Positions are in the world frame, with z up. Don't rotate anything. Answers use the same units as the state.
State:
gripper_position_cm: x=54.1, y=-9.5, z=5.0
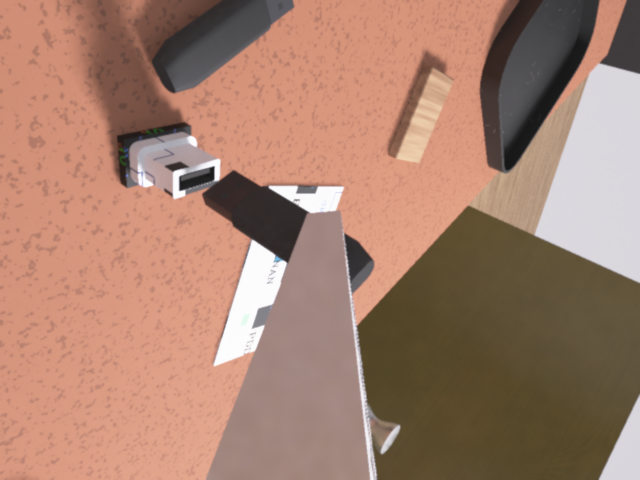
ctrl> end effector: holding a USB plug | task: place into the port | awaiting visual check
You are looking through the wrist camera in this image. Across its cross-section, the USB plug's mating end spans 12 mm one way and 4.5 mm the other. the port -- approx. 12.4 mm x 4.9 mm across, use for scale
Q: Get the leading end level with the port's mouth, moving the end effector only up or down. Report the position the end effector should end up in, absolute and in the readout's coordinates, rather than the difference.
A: x=54.1, y=-9.5, z=4.5
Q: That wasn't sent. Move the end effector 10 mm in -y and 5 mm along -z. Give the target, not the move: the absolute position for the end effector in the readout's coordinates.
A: x=54.1, y=-10.5, z=4.5
